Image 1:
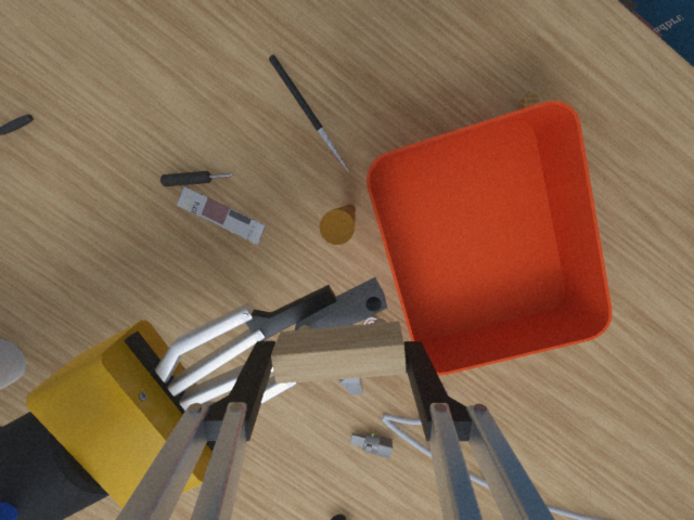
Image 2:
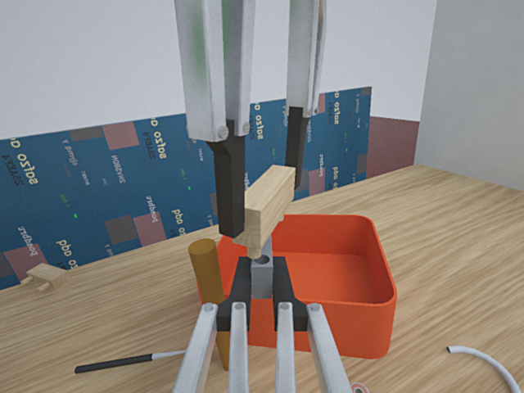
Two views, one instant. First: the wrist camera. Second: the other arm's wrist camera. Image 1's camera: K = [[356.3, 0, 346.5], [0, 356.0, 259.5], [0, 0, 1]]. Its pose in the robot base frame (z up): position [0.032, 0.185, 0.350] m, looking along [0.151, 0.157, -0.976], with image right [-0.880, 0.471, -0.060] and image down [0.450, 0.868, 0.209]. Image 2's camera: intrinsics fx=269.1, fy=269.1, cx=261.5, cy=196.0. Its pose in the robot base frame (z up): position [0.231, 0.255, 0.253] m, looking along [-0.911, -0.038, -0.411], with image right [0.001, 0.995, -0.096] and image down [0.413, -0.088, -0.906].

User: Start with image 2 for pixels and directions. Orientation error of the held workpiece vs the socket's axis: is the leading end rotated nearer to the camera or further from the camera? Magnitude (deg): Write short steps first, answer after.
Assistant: If it were straight, the held workpiece would be seen about 58° from end-on
It's seen about 56° from end-on
Its rear end leans 58 - 56 = 2° nearer to the camera, so its leading end points further from the camera
So: 2° further
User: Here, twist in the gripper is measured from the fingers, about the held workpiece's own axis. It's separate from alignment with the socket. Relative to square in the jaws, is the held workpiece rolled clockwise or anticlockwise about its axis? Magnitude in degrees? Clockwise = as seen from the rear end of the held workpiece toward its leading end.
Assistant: 8° anticlockwise
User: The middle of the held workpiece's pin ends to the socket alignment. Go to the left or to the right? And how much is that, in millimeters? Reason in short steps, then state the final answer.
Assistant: Leading end at (267, 235), socket at (262, 238)
Gap along the axis ≈ 2.9 mm
Pushed straight in, it lands at (267, 239)
Its miss has a component of 5.2 px to the right
Scale that way ≈ 1.53 px/mm
Offset = 5.2 / 1.53 = 3.4 mm
So: 3.4 mm left
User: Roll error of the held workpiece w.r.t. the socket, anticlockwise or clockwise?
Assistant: clockwise
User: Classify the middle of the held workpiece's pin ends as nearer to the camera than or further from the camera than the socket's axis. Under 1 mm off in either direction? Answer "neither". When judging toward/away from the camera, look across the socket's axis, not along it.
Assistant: neither
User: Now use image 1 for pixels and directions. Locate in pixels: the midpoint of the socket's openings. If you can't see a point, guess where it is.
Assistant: (340, 320)
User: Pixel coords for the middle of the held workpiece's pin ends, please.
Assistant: (342, 327)
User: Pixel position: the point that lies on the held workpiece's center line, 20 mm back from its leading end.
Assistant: (340, 346)
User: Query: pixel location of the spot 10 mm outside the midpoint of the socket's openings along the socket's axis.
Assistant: (339, 328)
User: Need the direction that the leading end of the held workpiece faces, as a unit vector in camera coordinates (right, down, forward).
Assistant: [0.04, -0.31, 0.95]
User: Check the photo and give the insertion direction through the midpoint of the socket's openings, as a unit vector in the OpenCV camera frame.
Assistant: [0.00, -0.29, 0.96]
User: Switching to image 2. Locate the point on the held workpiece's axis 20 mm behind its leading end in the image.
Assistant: (267, 208)
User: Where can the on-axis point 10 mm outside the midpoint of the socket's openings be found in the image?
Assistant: (262, 225)
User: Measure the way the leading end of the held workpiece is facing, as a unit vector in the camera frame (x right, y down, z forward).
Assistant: [0.00, 0.90, 0.44]
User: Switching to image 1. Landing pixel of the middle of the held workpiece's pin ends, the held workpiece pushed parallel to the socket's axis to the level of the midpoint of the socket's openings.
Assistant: (342, 325)
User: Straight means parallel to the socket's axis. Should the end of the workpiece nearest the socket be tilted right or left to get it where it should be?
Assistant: left
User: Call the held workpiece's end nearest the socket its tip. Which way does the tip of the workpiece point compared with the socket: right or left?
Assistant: Right
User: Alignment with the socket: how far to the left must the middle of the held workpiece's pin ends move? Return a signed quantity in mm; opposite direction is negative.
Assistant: +1.5
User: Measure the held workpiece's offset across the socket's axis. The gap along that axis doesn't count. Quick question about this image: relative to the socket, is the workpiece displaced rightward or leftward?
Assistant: It's displaced rightward.
